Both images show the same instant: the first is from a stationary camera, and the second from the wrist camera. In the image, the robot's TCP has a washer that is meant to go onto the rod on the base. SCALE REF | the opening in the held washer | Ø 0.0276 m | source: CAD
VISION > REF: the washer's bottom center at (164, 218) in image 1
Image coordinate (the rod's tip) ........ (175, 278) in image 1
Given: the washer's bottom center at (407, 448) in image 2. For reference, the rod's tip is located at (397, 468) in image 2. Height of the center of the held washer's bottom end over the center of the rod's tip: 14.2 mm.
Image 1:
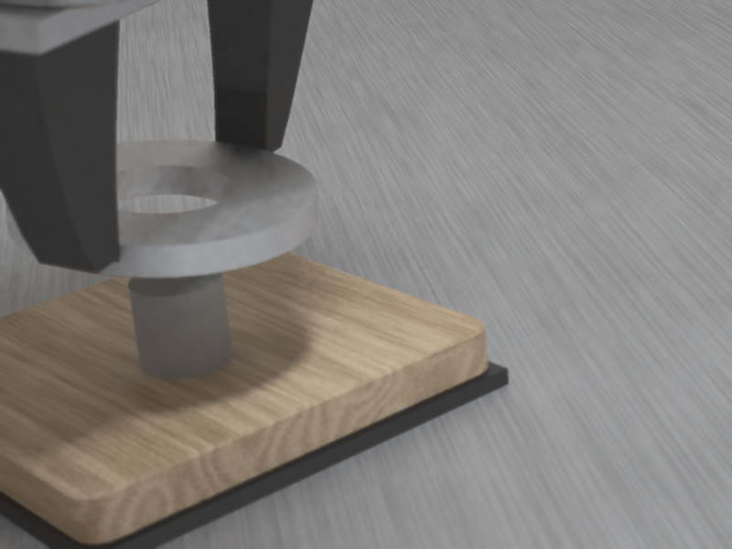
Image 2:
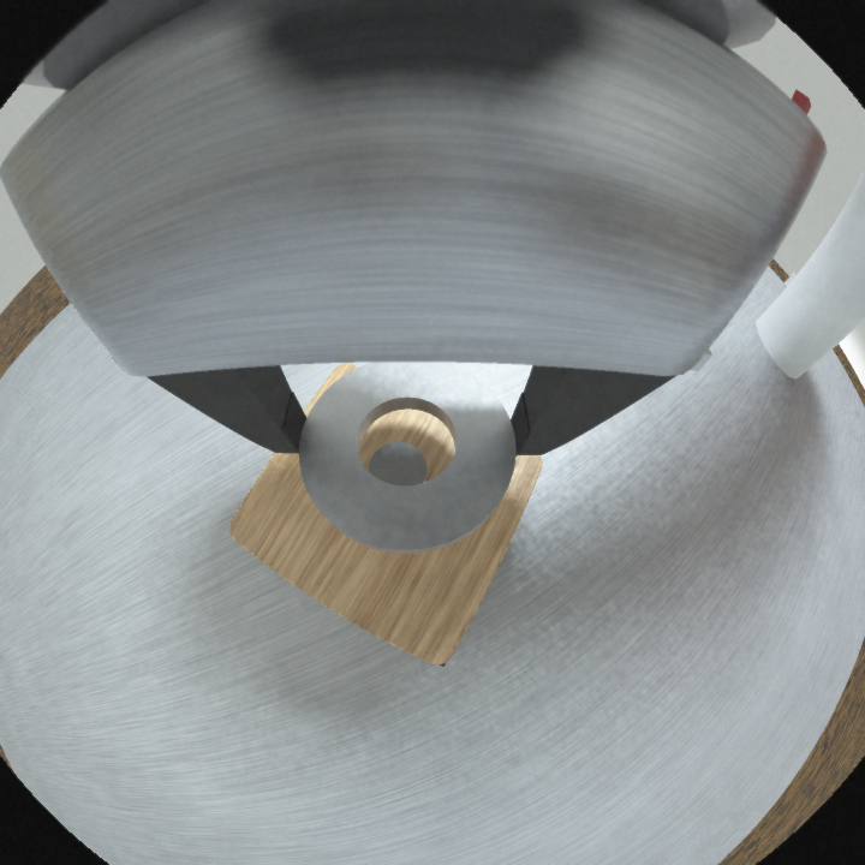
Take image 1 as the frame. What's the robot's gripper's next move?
Tilt the washer's top 5.6° left and 2.6° away from the camera, pivoting on its bottom. Move the washer 4 mm away from the camera. Then guide it straight on.
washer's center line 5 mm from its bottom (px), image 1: (163, 194)
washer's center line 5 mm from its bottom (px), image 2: (406, 440)
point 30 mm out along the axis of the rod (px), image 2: (390, 431)
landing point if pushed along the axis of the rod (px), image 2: (408, 464)
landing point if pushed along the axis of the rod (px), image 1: (173, 285)
